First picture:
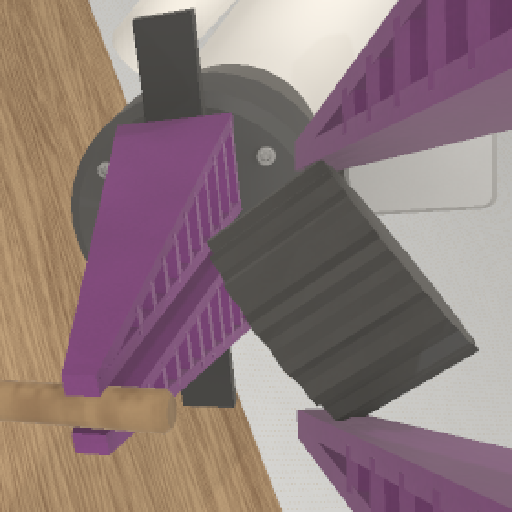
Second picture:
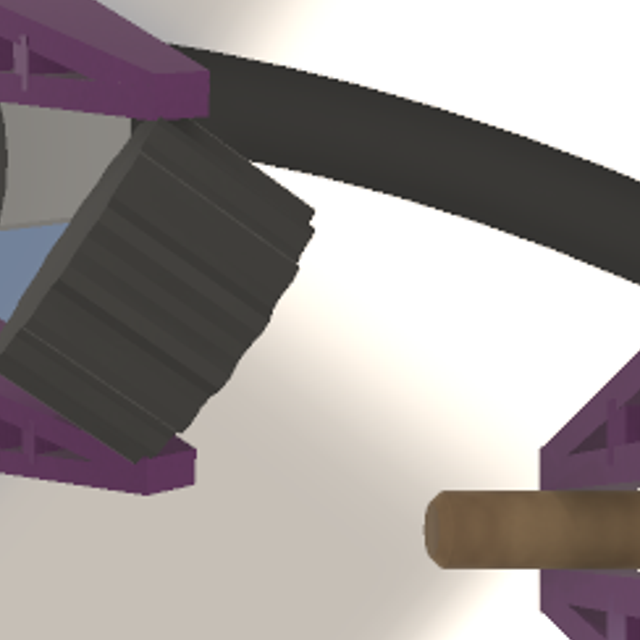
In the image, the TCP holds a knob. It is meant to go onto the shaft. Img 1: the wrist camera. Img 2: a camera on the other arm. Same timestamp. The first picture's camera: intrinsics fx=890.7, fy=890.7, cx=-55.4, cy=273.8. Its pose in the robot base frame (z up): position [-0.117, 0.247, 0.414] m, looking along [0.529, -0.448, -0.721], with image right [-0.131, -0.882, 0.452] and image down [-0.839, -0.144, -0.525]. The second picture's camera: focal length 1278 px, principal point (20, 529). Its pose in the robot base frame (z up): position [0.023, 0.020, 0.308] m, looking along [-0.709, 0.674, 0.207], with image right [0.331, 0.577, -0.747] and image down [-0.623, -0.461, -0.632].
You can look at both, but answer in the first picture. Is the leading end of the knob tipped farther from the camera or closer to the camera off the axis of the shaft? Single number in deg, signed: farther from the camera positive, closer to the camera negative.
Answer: +5
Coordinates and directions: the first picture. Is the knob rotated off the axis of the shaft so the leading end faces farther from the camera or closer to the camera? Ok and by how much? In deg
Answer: 5 degrees farther
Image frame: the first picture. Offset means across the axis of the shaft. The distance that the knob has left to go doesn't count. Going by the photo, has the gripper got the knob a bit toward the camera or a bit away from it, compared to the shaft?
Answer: A bit toward the camera, 18.6 mm.
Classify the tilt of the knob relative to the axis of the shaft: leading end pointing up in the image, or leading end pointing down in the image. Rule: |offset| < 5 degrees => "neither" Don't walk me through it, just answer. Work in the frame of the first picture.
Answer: Down
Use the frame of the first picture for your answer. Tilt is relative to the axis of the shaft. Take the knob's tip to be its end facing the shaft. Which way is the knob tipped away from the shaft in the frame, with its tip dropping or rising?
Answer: dropping
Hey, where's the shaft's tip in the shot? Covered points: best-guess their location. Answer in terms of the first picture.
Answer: (172, 411)
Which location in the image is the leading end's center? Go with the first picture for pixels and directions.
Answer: (279, 327)
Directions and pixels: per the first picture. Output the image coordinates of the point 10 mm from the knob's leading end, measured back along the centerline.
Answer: (337, 289)
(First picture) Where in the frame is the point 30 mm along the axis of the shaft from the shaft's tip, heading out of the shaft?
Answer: (353, 423)
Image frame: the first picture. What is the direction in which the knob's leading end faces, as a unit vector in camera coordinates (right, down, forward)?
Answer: [-0.70, 0.58, 0.42]
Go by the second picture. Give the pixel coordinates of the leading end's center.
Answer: (217, 336)
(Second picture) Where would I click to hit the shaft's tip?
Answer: (431, 529)
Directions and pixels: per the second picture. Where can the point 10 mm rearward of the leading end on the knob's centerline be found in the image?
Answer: (145, 286)
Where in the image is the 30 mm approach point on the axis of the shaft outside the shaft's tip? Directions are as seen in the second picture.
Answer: (144, 529)
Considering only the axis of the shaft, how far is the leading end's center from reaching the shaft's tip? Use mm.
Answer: 21.4 mm
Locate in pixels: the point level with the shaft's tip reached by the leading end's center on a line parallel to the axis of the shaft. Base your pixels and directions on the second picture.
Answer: (409, 334)
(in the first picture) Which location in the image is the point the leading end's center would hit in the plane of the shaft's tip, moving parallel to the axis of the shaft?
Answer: (142, 324)
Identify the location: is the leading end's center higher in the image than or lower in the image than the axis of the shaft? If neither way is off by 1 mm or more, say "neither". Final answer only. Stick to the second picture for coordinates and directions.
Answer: Higher
